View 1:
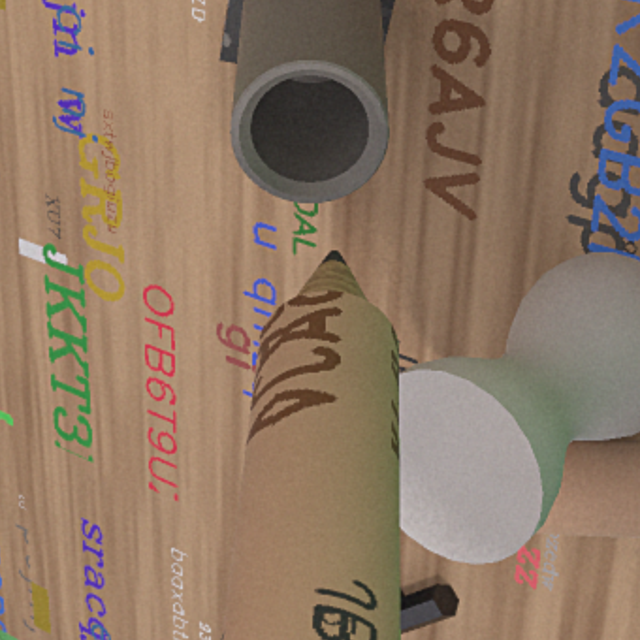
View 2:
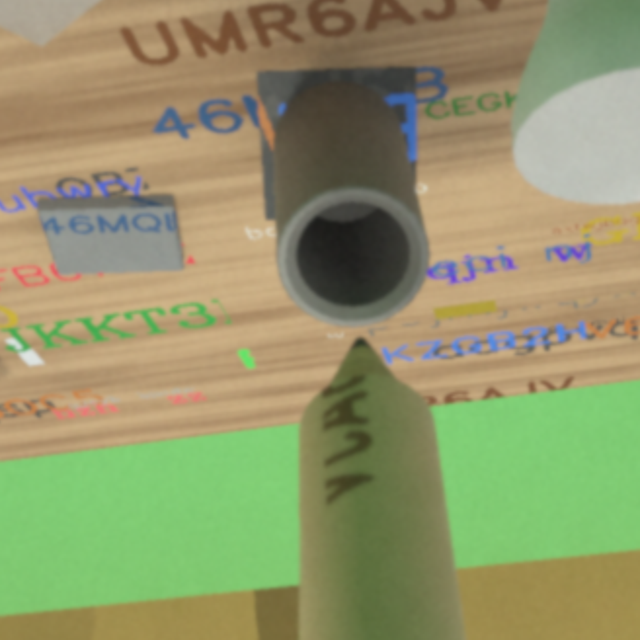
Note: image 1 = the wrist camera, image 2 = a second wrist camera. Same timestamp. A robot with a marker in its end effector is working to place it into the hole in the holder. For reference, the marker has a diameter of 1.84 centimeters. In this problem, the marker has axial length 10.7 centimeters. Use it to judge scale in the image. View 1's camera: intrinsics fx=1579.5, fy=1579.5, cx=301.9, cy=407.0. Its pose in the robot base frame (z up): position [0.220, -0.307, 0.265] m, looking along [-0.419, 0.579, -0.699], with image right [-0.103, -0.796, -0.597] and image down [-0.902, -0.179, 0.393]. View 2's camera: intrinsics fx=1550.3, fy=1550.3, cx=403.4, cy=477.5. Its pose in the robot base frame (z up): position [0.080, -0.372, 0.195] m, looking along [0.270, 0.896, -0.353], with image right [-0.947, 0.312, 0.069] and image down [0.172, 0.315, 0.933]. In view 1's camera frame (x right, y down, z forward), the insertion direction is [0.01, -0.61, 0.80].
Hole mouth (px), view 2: [353, 259]
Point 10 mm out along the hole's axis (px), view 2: [357, 285]
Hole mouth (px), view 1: [309, 135]

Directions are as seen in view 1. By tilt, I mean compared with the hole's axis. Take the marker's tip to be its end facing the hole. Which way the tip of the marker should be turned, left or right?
It should be turned to the left.

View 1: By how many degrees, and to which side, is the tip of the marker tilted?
2° to the right
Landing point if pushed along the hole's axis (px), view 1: [333, 134]

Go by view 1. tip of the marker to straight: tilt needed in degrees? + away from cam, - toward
-2°

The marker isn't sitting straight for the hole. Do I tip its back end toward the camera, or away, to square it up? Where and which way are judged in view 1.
Away
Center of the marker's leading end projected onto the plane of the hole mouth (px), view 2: [347, 239]

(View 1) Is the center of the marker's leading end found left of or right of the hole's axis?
Right

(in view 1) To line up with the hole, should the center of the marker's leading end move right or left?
Left
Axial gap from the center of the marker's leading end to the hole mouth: 37.2 mm

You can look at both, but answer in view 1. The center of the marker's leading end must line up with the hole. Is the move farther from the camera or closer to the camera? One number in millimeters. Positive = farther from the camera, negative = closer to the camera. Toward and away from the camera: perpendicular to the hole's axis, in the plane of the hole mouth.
0.2
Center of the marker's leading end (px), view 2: [360, 342]
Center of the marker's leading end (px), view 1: [334, 255]

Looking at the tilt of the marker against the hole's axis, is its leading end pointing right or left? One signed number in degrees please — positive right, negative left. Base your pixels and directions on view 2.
1

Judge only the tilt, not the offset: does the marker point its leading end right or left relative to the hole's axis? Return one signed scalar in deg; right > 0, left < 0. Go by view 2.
1
